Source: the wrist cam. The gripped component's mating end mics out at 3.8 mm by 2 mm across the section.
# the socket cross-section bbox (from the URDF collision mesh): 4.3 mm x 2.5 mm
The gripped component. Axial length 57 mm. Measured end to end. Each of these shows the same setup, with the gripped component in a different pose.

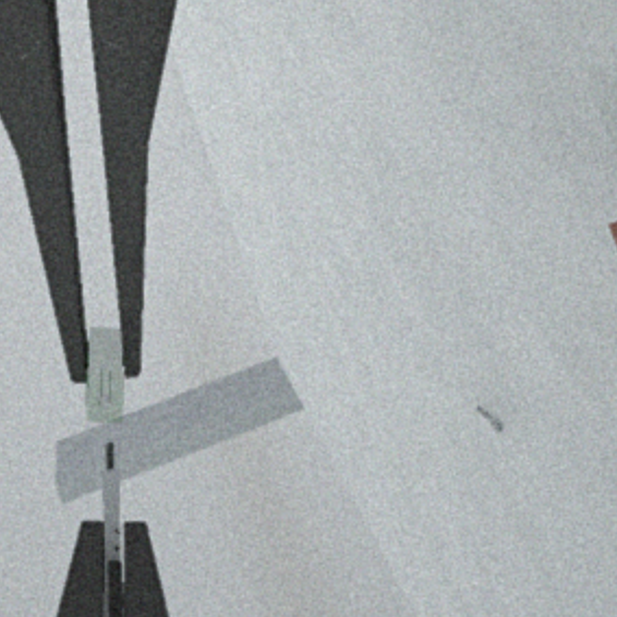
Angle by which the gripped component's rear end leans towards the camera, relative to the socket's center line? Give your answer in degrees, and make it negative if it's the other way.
0
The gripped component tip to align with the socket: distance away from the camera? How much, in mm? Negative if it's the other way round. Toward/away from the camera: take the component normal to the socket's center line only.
-2.2

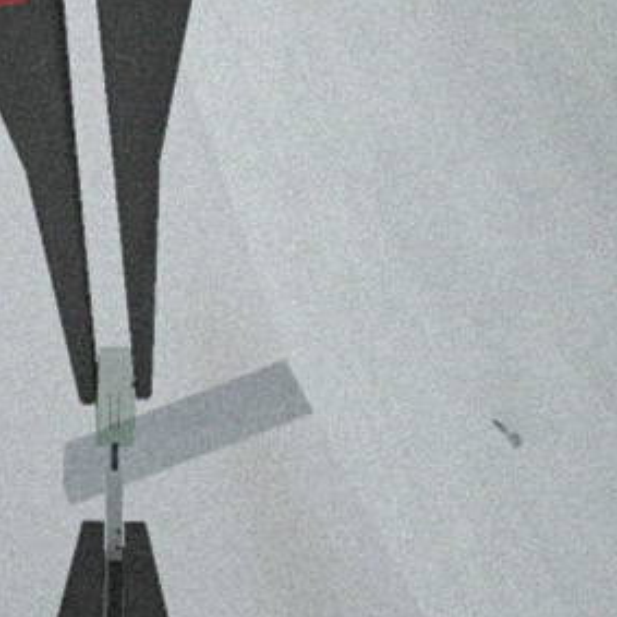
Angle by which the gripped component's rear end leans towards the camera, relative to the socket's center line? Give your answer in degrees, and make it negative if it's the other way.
0
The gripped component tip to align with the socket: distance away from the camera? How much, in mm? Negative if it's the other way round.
0.0

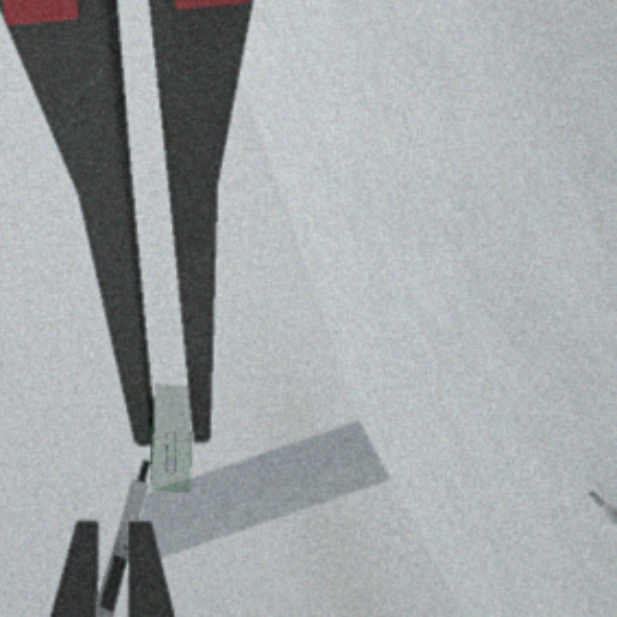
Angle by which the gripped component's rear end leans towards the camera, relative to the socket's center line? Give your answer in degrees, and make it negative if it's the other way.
3
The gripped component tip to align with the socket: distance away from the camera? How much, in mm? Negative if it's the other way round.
-0.5

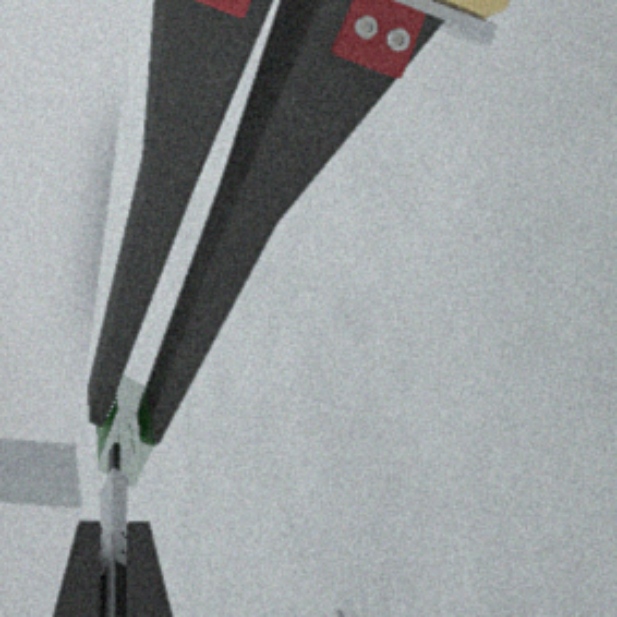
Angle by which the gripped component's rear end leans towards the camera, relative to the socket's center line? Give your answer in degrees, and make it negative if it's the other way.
-2
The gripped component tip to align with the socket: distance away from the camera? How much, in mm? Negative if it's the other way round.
2.3

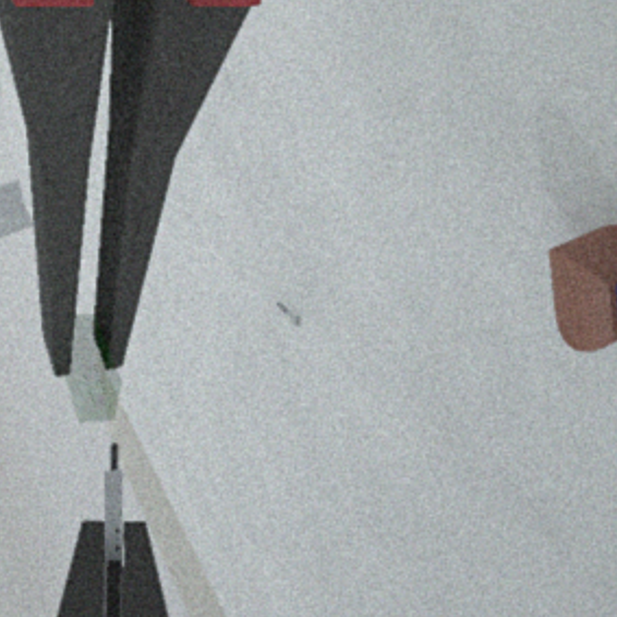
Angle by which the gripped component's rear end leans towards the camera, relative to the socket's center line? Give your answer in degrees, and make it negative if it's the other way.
17
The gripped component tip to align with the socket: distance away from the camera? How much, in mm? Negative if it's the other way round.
1.6

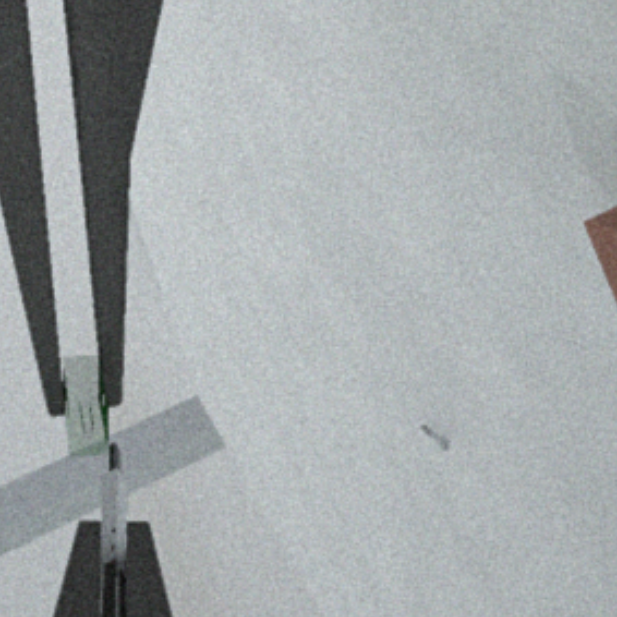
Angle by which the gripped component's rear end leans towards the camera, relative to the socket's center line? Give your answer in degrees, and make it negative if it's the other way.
-1
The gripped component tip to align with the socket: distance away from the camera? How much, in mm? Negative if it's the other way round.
-2.8

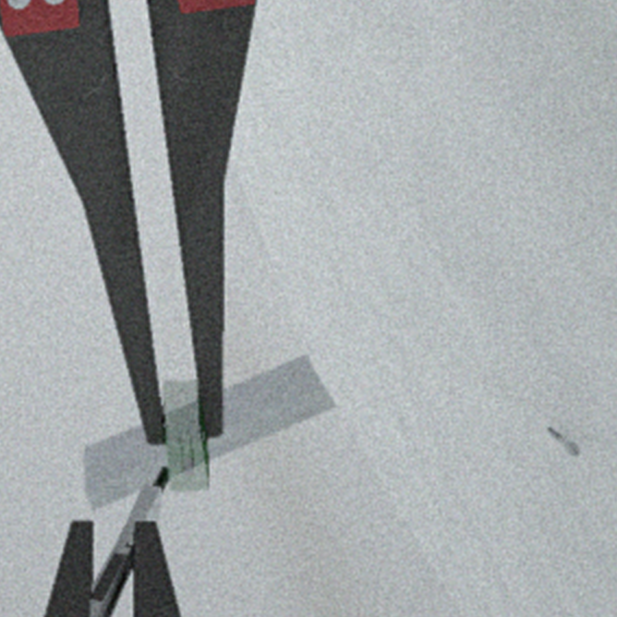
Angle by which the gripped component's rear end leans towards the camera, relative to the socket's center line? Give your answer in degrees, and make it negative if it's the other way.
11
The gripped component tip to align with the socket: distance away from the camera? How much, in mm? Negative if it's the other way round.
-0.2

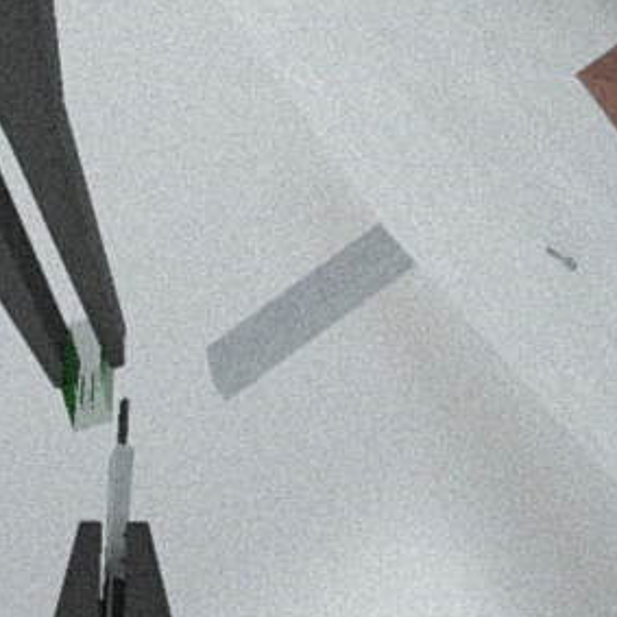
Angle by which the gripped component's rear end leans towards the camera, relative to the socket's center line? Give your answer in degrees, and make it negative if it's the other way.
-19
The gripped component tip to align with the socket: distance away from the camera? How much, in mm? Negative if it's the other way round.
2.7
